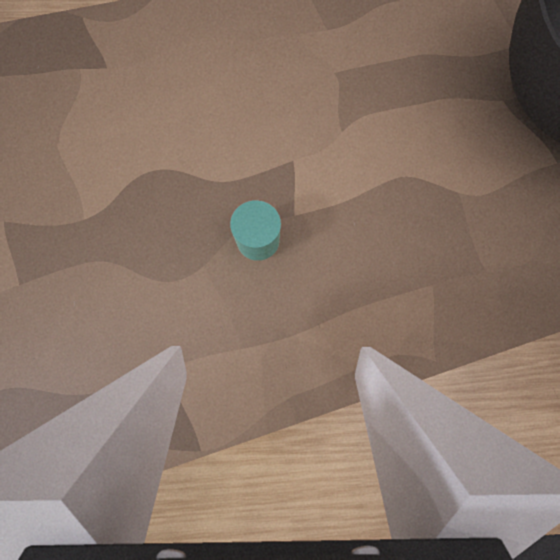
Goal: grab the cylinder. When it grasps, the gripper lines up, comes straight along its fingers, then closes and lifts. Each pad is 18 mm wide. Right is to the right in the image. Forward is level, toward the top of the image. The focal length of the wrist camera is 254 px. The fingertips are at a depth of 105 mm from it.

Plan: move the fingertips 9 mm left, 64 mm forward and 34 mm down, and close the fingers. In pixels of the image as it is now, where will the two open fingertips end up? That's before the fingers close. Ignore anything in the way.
[196, 241] and [317, 243]

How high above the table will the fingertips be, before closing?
14 mm

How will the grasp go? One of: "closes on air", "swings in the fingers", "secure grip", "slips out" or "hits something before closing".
secure grip

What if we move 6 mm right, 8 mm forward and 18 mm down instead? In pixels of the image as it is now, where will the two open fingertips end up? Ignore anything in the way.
[210, 340] and [356, 340]

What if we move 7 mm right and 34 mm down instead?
[218, 353] and [350, 354]

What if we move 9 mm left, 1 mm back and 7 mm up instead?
[155, 367] and [341, 367]

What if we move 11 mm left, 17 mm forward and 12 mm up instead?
[147, 317] and [337, 318]
